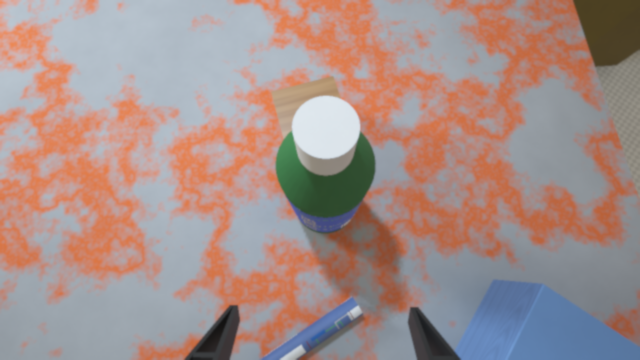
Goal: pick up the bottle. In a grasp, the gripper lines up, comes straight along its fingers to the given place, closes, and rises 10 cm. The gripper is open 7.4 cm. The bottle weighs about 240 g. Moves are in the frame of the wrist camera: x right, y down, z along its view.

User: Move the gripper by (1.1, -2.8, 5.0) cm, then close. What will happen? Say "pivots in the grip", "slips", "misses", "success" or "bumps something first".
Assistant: misses

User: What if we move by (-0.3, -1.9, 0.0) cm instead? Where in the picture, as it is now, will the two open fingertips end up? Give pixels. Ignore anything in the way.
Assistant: (232, 269) and (402, 271)

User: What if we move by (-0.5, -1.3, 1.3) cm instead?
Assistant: (236, 273) and (390, 275)
